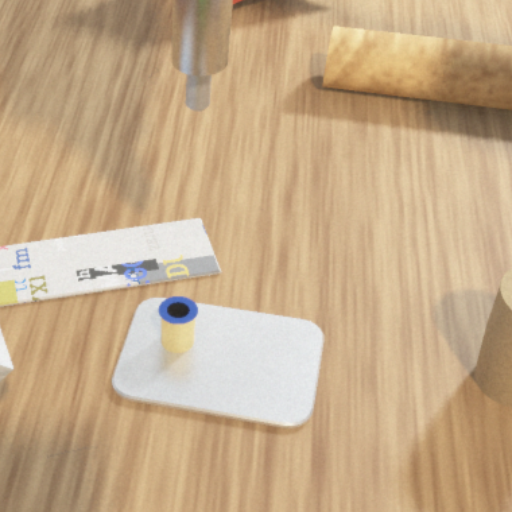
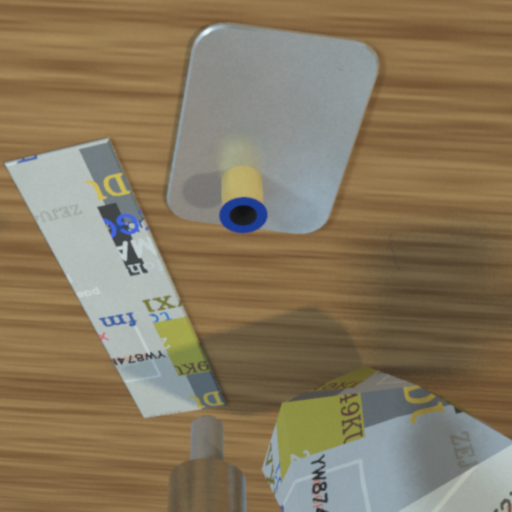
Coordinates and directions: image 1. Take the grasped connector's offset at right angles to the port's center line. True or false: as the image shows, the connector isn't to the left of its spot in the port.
True
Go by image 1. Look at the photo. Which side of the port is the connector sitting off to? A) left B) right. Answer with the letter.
B
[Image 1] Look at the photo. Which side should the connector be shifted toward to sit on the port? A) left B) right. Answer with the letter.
A
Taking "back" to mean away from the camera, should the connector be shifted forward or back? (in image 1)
forward
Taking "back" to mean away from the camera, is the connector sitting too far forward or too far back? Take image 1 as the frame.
too far back
